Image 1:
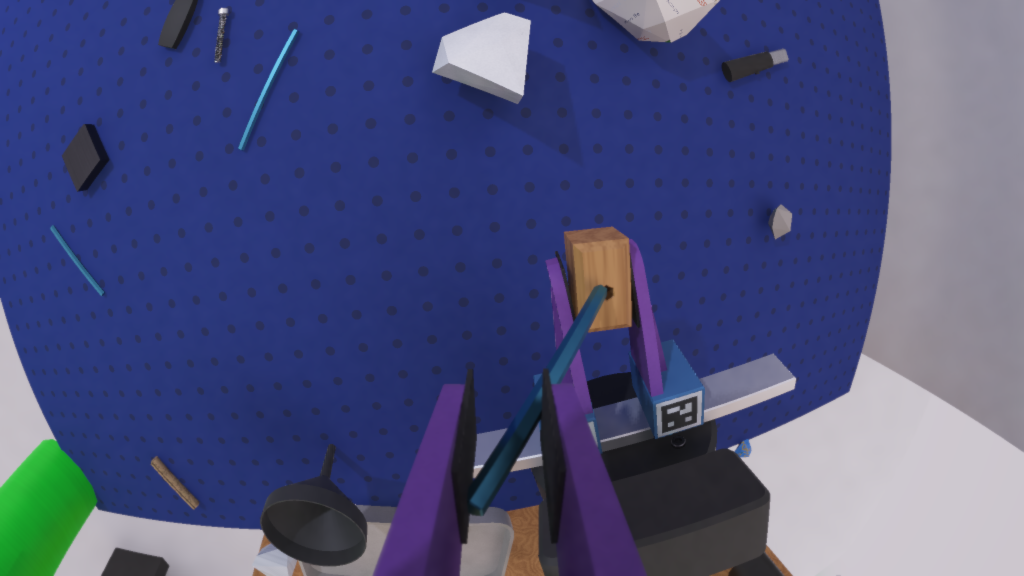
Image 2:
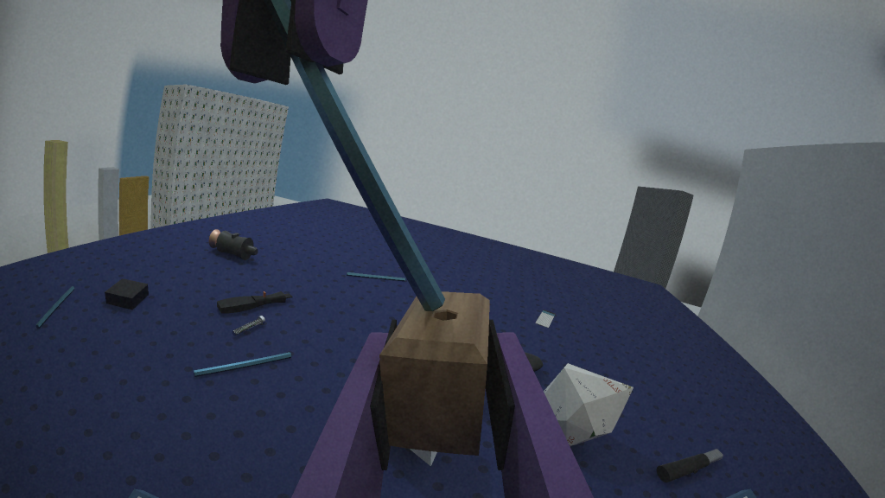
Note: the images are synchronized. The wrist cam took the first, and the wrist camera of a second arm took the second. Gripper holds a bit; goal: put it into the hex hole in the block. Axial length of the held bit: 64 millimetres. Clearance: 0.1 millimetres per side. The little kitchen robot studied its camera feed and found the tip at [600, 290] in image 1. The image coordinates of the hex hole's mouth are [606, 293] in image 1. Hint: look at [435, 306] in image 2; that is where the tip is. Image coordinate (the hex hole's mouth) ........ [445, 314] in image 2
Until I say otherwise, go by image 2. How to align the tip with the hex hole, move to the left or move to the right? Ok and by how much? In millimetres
right, 1.5 mm

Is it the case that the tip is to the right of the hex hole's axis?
no

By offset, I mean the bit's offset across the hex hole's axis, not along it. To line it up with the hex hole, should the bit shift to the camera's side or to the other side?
the camera's side

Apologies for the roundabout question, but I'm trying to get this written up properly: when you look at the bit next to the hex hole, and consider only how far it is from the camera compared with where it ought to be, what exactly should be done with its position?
Move it closer to the camera

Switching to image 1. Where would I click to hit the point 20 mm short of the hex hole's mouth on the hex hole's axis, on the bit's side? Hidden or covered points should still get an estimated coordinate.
[628, 325]

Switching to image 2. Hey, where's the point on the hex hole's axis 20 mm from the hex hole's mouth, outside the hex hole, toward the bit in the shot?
[447, 183]

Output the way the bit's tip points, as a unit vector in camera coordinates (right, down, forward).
[0.45, 0.86, 0.23]

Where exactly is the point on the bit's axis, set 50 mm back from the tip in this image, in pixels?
[290, 27]

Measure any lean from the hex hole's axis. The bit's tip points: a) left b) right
b

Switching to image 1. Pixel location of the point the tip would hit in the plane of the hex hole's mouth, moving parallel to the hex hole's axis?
[599, 289]

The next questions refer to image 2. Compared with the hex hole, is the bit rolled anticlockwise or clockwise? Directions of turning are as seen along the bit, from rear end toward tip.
clockwise

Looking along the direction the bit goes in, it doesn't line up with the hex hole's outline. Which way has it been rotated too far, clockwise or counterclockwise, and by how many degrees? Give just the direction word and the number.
clockwise 7

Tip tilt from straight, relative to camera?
3° away from the camera.

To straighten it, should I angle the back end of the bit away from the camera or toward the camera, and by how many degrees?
Away from the camera, 3 degrees

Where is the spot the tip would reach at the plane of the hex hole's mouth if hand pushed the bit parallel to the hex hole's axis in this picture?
[435, 311]

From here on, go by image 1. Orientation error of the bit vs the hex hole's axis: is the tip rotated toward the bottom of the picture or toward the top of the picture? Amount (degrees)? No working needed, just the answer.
up, 10°
